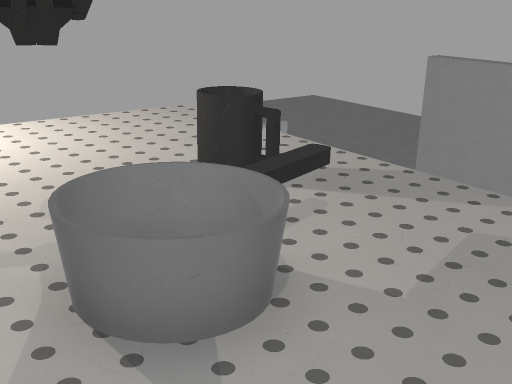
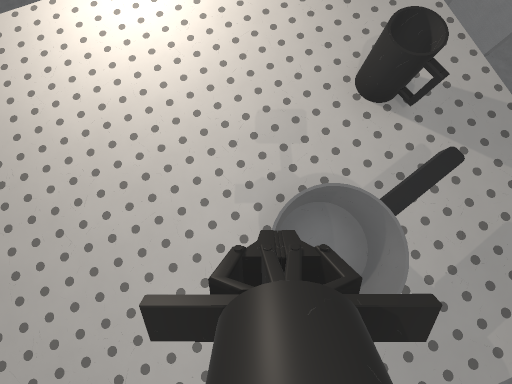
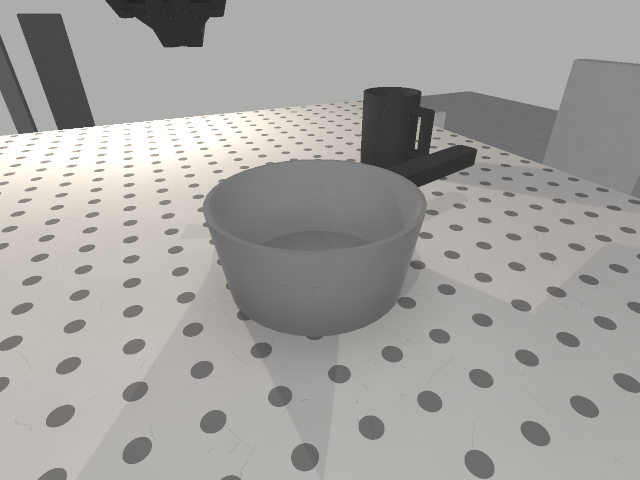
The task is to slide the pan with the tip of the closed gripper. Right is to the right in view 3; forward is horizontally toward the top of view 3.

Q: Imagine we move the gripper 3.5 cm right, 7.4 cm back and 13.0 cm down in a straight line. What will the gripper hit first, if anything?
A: The pan
